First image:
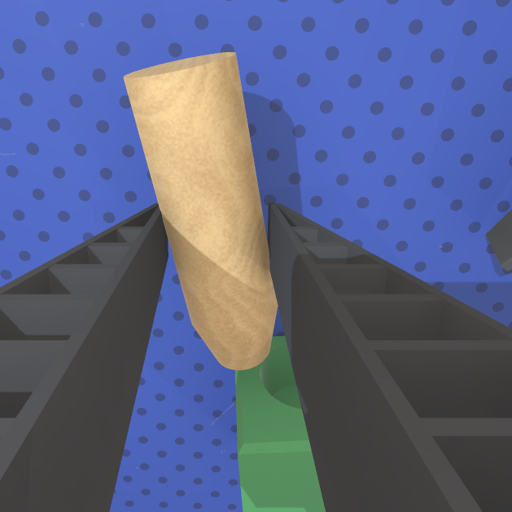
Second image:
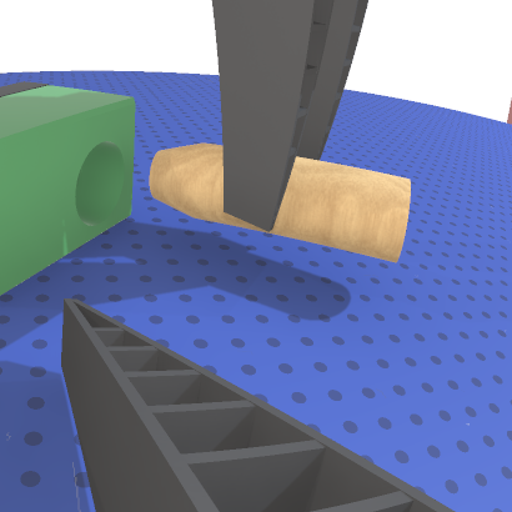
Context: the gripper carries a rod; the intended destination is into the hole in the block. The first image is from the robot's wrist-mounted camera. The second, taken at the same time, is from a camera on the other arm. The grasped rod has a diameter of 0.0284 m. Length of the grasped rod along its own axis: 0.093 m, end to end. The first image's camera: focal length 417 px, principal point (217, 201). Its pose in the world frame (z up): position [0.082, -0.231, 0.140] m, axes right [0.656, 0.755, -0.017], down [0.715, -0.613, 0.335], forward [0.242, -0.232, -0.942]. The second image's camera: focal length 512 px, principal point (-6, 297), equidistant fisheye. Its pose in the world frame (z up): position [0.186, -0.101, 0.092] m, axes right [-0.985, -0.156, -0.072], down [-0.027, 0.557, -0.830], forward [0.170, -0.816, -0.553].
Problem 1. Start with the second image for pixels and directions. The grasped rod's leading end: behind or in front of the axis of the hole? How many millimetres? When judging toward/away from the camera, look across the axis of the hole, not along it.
behind, 19.3 mm

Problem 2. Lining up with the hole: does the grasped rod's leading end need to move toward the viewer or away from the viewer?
toward

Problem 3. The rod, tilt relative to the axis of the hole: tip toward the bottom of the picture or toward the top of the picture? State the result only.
down

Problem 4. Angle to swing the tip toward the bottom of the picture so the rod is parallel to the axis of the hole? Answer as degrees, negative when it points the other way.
-6.6

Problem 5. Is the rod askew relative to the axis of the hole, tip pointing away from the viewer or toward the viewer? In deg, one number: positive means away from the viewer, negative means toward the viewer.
-3.8

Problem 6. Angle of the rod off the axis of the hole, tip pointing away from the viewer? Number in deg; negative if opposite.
-3.8

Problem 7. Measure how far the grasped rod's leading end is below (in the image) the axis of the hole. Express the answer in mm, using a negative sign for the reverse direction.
-9.2

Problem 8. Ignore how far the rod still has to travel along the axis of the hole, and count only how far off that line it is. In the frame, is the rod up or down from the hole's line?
It's up from the line in the frame.
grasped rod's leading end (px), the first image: (242, 348)
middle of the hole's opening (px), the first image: (306, 372)
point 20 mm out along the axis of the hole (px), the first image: (305, 324)
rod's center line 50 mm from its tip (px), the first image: (213, 217)
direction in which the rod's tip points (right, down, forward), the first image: [0.19, 0.90, 0.40]
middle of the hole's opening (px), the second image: (101, 184)
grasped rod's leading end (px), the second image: (158, 174)
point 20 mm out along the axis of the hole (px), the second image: (148, 197)
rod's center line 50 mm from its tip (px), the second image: (286, 195)
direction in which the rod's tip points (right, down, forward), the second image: [-0.77, -0.23, 0.60]
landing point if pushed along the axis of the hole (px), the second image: (131, 167)
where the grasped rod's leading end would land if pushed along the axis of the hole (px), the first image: (244, 377)
